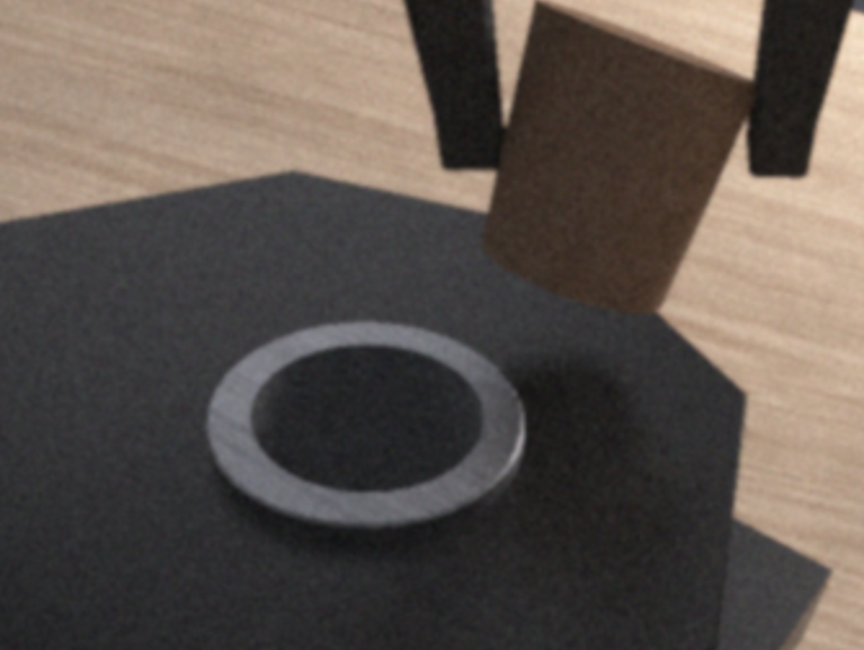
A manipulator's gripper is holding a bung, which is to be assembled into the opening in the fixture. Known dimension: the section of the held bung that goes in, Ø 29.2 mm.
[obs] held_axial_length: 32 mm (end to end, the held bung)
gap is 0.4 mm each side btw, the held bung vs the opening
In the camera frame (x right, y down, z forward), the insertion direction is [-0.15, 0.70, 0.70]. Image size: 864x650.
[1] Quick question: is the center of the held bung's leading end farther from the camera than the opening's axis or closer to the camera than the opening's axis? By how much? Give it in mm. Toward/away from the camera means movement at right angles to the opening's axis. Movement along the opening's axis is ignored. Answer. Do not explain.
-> Farther, 20.9 mm
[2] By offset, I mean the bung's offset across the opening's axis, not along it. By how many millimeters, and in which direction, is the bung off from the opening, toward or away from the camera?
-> 20.9 mm away from the camera
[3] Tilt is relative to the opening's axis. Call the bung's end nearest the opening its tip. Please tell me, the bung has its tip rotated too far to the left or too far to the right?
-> Too far to the left.
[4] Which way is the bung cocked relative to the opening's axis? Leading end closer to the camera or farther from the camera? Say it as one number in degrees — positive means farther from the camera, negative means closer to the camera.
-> -17.0
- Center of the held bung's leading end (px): (573, 272)
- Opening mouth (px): (369, 413)
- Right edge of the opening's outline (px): (484, 420)
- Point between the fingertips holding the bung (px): (624, 153)
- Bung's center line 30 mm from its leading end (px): (644, 56)
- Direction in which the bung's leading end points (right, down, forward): [-0.33, 0.84, 0.42]
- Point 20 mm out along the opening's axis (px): (365, 284)
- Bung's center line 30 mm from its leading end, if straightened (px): (600, 63)
